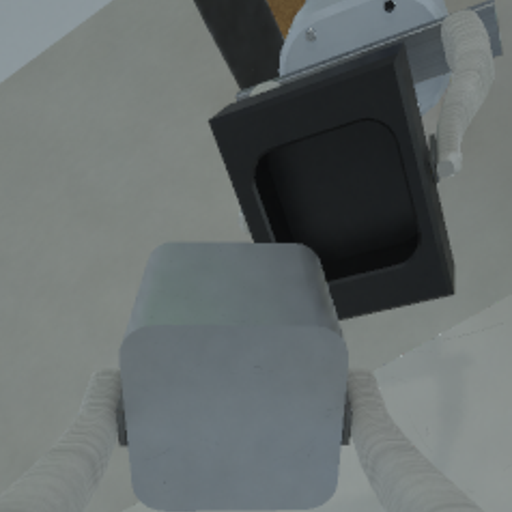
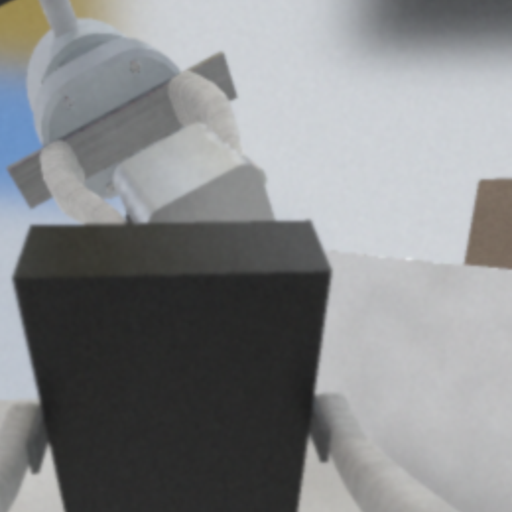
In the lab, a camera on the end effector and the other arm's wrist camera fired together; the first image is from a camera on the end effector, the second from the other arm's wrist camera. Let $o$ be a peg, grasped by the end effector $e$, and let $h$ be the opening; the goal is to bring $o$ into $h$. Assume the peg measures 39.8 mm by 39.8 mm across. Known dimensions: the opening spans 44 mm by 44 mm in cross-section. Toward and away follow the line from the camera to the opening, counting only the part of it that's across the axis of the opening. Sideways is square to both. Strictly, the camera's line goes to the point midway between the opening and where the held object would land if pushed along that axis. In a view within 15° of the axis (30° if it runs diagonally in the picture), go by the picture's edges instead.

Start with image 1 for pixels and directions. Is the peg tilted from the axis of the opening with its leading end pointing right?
no

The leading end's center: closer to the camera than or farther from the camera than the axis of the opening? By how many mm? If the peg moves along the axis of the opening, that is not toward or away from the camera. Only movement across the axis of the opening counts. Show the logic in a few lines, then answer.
Image 1: leading end at [235, 324], opening at [336, 210]
Image 2: leading end at [219, 243], opening at [175, 361]
Let g be the gap along the axis, d the offset away from image 1's camera, and s the offset to the right in image 1
s ≈ -10.3 mm
In image 1 it looks 33.3 mm out along the axis: 0.34 g + 0.94 d + 0.06 s = 33.3
In image 2 it looks 37.3 mm out along the axis: 0.57 g - 0.58 d - 0.58 s = 37.3
Solving: g = 67.0 mm, d = 11.8 mm
Answer: 11.8 mm farther

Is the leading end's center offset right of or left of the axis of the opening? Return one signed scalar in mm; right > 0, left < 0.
-10.3

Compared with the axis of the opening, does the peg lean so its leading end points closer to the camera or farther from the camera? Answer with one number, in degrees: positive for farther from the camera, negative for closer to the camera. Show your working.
Leading end at [235, 324]
30 mm back along its center line: [235, 384]
If it were straight, that would be at [197, 391]
The difference has a component of 20.5 px closer to the camera
At about 3.93 px/mm, that's 20.5 / 3.93 = 5.2 mm
Its rear end leans asin(5.2 / 30) = 10° that way, so its leading end points farther from the camera
Answer: +10

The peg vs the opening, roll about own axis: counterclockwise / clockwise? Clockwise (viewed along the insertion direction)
clockwise

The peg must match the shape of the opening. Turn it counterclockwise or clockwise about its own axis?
counterclockwise
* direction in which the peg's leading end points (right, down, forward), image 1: [-0.06, -0.53, 0.84]
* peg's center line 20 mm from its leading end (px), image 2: [200, 220]
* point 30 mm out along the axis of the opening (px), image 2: [173, 299]
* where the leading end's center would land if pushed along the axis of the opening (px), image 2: [238, 362]
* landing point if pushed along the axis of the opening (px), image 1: [290, 226]

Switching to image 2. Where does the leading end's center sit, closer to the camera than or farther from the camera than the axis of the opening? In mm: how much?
2.3 mm farther

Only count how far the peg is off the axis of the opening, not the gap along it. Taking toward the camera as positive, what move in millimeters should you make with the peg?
2.3 mm
